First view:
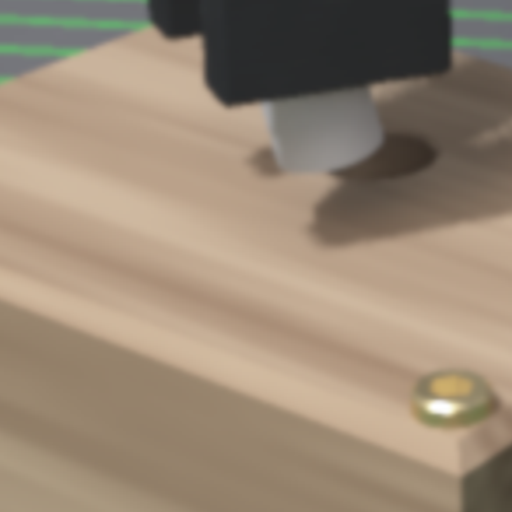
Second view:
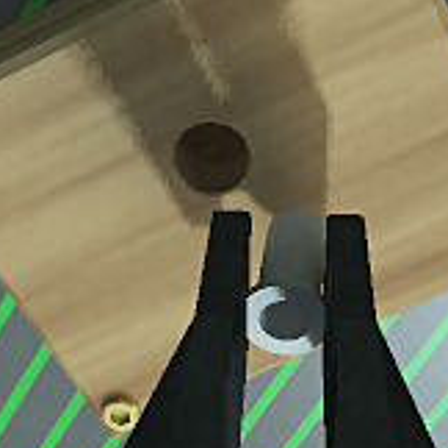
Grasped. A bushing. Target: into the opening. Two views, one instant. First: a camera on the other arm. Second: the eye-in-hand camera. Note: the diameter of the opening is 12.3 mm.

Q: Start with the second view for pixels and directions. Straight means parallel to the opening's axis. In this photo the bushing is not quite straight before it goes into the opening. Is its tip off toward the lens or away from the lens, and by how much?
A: Toward the lens, 12°
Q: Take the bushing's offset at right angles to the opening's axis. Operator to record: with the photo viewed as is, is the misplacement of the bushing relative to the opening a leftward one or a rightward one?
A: Rightward
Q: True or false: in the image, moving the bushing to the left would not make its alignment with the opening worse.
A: True
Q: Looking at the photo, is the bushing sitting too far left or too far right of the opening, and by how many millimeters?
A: Too far right, 15.0 mm
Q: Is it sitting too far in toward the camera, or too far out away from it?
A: Too far out away from it
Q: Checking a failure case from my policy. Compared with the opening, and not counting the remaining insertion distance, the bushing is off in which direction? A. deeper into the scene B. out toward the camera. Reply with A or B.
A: A
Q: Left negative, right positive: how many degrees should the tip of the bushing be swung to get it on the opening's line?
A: -3°
